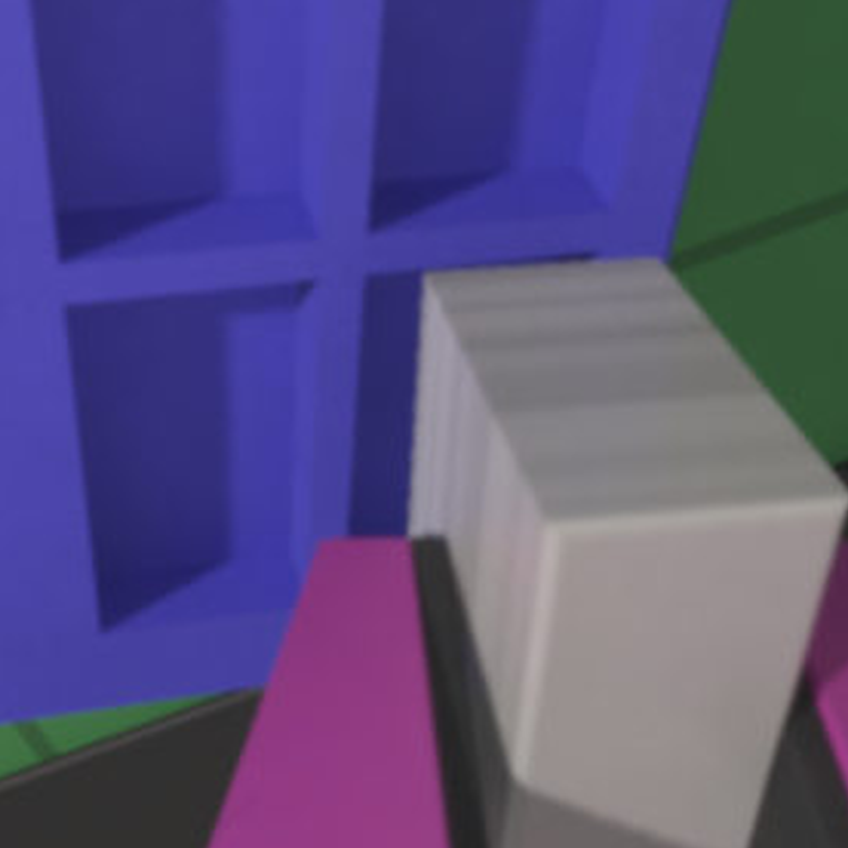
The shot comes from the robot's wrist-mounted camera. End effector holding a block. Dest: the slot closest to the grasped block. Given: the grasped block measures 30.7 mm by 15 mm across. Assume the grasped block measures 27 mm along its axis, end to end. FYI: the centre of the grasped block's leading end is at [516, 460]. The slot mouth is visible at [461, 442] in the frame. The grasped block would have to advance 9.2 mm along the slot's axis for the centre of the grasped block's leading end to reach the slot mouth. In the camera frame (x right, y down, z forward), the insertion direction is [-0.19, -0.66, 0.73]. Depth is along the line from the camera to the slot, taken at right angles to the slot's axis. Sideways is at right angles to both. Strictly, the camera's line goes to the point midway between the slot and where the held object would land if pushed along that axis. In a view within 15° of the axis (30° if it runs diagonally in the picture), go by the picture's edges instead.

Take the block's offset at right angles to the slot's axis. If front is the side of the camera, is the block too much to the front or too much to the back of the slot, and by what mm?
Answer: Too much to the front, 5.3 mm.
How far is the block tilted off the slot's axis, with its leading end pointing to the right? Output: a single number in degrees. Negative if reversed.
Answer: 0
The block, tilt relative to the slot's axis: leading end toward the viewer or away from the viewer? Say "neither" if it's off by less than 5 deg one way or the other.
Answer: Away
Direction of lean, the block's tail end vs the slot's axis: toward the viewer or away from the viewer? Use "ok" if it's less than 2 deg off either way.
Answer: Toward
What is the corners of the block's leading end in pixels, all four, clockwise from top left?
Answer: [432, 277], [642, 262], [585, 612], [409, 628]
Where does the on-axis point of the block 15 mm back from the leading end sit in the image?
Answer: [584, 600]
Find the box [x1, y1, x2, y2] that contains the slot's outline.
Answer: [342, 250, 604, 601]
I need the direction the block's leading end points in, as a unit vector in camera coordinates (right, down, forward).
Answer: [-0.12, -0.56, 0.82]
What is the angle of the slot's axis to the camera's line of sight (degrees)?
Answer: 45
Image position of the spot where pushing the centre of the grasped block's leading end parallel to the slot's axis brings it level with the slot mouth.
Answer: [476, 379]
